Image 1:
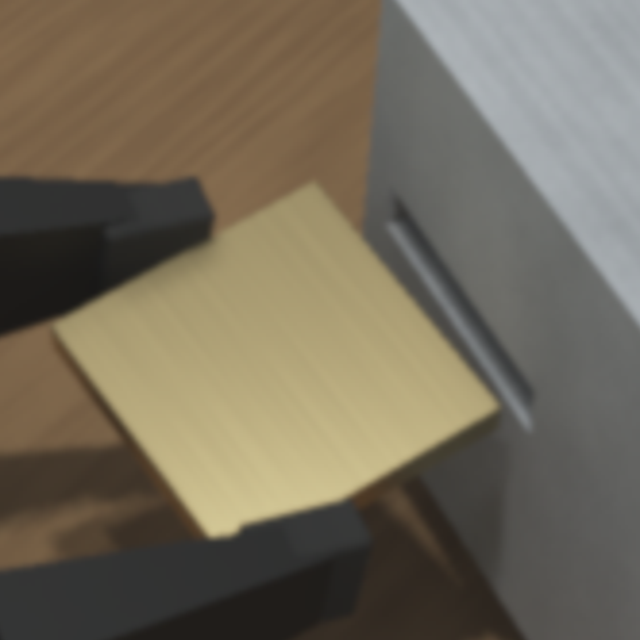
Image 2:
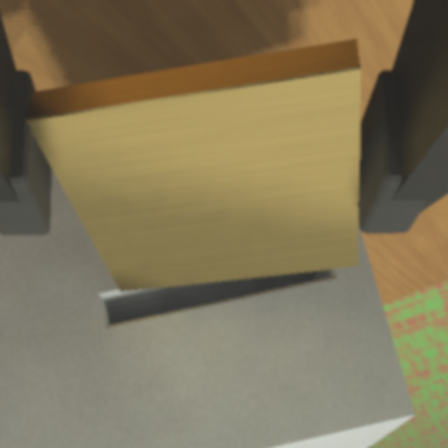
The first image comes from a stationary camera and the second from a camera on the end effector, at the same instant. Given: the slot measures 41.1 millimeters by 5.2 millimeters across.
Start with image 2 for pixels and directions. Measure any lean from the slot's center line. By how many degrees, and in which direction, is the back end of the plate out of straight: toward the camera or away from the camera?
9°, away from the camera
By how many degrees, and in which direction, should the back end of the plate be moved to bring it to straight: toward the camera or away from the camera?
9°, toward the camera
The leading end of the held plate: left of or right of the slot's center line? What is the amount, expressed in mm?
Right, 2.6 mm
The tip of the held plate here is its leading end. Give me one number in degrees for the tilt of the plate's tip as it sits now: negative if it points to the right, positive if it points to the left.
-13°
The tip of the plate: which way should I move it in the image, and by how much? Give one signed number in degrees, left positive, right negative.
13°
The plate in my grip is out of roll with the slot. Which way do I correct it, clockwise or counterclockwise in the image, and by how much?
Counterclockwise, by 12°.
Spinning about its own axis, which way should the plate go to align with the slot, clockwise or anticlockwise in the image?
It should go anticlockwise.
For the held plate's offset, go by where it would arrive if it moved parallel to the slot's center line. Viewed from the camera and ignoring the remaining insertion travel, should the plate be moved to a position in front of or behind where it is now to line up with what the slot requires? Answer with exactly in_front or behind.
in_front
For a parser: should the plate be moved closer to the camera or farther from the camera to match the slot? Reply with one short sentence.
It should be moved closer to the camera.
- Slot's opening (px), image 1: (457, 304)
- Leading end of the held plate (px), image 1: (406, 301)
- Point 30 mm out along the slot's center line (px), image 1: (233, 355)
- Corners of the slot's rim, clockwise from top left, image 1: (391, 191), (531, 391), (527, 424), (388, 223)
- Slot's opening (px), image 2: (218, 286)
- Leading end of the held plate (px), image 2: (235, 268)
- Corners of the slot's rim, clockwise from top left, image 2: (102, 296), (325, 249), (332, 275), (108, 323)
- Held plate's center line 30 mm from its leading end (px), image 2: (201, 137)
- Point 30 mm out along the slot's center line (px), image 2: (226, 199)
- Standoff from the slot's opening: 5.6 mm
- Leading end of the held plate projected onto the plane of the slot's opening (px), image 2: (233, 281)
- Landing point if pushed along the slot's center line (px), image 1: (447, 292)
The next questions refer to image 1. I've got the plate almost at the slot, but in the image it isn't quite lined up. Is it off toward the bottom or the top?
top
